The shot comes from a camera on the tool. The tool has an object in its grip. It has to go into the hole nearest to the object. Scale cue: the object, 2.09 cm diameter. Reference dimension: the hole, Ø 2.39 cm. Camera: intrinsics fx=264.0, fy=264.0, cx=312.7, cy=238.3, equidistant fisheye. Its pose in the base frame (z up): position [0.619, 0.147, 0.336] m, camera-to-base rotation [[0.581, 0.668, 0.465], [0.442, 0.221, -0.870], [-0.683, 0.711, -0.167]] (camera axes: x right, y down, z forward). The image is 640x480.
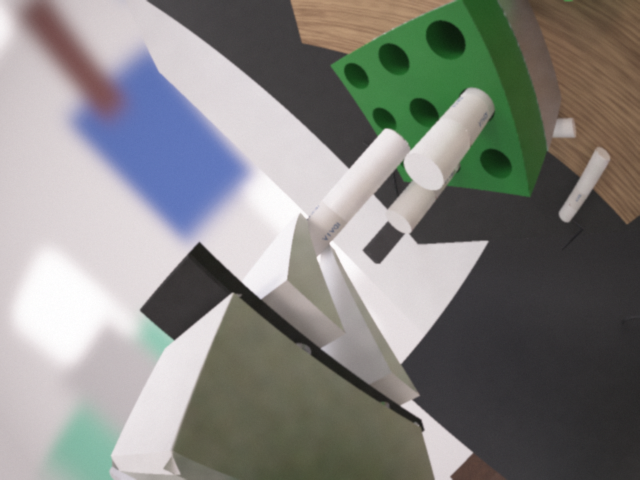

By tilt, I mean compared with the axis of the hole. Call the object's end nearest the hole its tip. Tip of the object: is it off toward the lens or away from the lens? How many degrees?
Toward the lens, 19°

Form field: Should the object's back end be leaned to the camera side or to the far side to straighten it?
The back end should be leaned 19° to the camera side.

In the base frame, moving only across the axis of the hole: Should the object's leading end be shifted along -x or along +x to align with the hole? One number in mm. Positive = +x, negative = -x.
0

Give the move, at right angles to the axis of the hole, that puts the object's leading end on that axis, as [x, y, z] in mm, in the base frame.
[-0.5, -0.1, 0.0]

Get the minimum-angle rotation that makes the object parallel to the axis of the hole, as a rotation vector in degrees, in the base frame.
[-16, -12, 0]

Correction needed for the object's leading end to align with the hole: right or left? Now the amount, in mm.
0 mm

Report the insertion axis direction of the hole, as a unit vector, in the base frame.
[0.00, 0.00, -1.00]

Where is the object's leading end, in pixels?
(398, 139)

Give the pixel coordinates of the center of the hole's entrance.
(423, 112)

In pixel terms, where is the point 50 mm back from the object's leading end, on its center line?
(346, 198)

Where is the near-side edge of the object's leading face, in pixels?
(401, 136)

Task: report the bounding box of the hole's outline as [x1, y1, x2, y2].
[409, 97, 439, 127]

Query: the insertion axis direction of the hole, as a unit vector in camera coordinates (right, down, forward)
[0.68, -0.71, 0.17]

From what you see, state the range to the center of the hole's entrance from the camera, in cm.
19.3 cm

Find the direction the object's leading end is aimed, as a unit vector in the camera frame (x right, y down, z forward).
[0.65, -0.74, -0.17]

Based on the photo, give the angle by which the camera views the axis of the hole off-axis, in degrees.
44 degrees

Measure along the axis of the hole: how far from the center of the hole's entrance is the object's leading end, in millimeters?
34 mm

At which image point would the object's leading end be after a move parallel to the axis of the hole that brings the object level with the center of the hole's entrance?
(424, 113)
